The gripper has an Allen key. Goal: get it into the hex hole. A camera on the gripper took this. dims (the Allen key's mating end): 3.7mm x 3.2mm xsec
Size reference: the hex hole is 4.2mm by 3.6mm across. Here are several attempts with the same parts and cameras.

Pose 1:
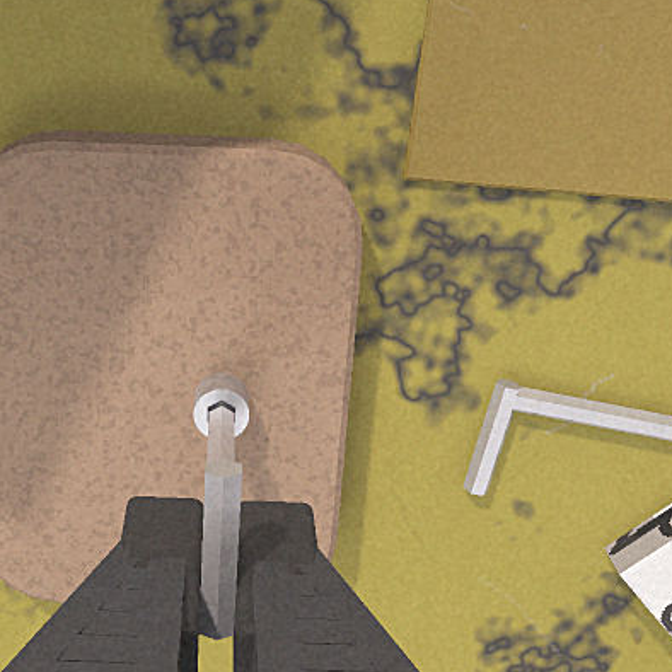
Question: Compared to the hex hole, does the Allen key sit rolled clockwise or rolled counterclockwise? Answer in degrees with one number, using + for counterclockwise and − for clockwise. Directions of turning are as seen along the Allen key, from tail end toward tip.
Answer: 0
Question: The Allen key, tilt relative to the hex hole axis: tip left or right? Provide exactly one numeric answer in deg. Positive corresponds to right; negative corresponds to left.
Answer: 0
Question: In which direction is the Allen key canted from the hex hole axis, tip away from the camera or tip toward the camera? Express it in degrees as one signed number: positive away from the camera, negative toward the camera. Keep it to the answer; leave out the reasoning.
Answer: 0
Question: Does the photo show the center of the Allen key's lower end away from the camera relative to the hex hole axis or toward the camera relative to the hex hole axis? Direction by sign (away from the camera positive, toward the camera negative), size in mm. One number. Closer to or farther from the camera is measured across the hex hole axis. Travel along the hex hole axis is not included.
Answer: 0.0
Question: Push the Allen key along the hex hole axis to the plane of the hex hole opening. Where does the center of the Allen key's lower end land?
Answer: (221, 414)
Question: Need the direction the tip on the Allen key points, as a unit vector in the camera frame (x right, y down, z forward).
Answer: [0.01, -0.38, 0.93]
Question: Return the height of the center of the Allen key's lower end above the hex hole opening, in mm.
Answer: 1.1 mm

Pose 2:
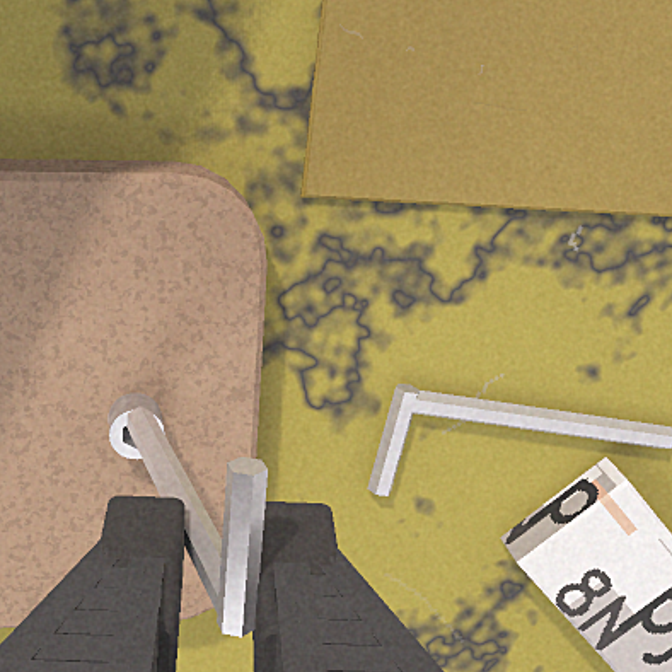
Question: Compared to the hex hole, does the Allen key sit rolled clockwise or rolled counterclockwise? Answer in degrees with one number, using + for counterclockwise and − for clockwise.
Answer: -1
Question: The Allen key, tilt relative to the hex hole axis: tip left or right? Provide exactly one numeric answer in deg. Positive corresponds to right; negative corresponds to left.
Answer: -9
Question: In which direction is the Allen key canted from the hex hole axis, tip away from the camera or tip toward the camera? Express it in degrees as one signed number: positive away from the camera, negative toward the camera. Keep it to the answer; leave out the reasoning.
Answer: -1
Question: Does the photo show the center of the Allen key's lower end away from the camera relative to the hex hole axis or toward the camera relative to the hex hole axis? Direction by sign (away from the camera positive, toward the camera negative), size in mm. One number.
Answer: -3.8
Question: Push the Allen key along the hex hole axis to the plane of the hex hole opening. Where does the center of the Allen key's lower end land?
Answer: (137, 408)
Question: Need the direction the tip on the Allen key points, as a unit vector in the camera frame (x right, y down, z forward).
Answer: [-0.27, -0.37, 0.89]
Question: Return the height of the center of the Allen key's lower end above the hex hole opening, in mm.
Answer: 3.3 mm
